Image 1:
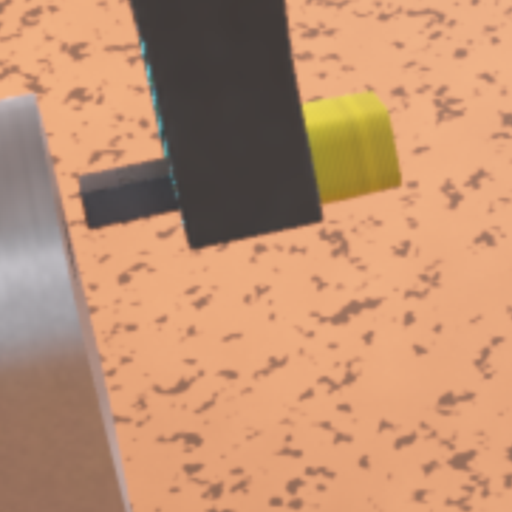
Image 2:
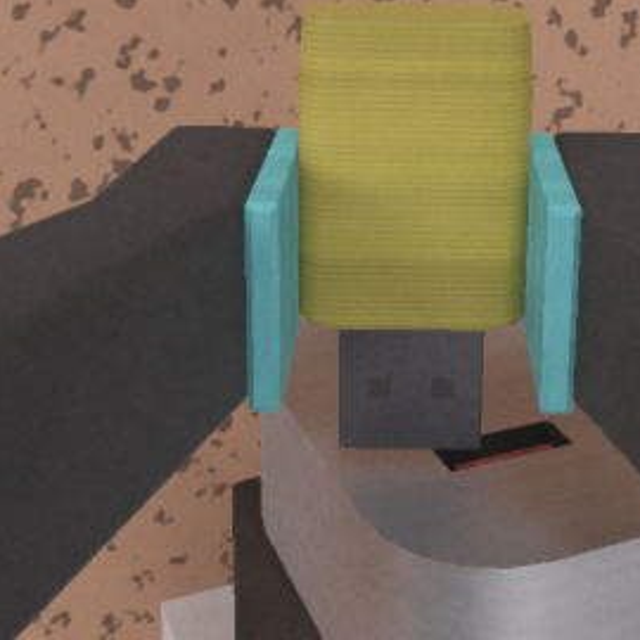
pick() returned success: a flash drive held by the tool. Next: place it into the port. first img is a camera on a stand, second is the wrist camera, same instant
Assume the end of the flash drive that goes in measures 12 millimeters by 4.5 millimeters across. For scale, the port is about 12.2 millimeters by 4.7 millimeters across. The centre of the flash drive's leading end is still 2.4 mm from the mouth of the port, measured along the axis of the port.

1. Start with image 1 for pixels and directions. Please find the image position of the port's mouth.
[69, 246]

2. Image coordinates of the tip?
[82, 202]

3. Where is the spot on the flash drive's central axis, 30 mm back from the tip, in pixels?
[328, 149]

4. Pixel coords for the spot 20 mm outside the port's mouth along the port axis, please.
[237, 209]

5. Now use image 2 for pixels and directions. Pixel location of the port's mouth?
[501, 444]

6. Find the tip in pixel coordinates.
[410, 436]

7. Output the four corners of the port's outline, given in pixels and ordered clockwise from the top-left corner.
[428, 446], [548, 419], [574, 443], [451, 472]

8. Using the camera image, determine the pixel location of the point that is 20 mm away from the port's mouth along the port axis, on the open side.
[508, 232]

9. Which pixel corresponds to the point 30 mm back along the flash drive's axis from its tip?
[415, 98]

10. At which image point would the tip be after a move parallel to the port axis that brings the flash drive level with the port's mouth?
[409, 462]

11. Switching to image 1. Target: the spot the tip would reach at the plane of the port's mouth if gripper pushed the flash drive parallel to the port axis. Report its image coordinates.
[62, 207]

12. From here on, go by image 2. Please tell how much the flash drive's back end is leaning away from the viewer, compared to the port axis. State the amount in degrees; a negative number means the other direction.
0.1

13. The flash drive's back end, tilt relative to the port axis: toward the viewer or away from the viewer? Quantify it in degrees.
away, 0.1 degrees

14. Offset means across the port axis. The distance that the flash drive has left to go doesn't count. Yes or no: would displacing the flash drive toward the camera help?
No

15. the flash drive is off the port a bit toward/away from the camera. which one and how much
toward, 3 mm

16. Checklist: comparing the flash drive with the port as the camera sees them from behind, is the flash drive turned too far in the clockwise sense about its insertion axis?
Yes

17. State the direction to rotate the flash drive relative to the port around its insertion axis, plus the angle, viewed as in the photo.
counterclockwise, 23.7°
